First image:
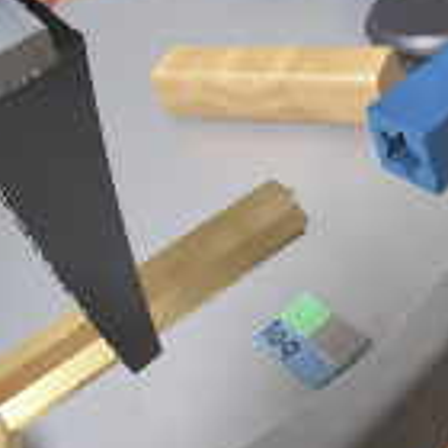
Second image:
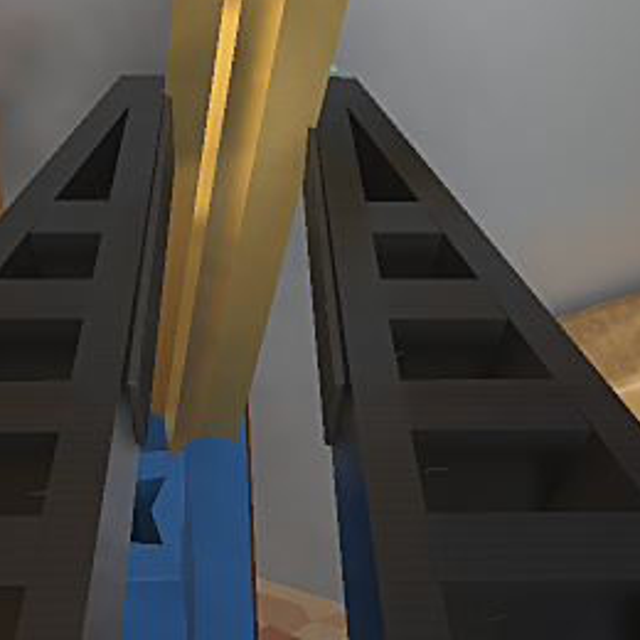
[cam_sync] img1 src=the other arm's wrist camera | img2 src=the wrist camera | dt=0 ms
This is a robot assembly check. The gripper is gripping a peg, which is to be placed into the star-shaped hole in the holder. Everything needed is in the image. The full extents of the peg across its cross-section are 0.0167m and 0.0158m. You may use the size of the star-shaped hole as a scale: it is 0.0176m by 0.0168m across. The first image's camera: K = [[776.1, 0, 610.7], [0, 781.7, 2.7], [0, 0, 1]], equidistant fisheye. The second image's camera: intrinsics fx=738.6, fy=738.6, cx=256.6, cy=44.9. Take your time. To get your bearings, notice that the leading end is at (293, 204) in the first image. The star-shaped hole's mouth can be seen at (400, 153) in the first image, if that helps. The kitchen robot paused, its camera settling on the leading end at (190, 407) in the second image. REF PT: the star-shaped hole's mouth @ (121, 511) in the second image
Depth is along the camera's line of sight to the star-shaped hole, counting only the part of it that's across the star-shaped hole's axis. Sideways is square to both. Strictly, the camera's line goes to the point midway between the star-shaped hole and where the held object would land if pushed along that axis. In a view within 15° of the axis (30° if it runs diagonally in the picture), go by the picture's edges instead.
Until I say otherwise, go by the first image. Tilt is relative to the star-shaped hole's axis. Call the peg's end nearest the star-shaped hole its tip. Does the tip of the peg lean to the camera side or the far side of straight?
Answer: It leans to the camera side, by 6°.

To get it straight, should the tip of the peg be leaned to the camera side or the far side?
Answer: Lean it 6° to the far side.

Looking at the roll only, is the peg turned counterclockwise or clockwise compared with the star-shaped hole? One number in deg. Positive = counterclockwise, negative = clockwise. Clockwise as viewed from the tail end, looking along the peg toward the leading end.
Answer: -2

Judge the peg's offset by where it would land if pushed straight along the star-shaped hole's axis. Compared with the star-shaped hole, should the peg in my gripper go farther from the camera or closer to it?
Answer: It should go closer to the camera.

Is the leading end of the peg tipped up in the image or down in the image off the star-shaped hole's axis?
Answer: down
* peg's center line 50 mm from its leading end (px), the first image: (135, 311)
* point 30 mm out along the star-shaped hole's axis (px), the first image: (319, 222)
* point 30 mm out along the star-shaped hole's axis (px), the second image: (103, 417)
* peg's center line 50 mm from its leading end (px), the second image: (233, 168)
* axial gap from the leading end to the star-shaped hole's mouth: 28.6 mm
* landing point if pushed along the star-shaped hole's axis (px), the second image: (196, 496)
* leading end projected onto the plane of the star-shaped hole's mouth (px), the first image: (369, 142)
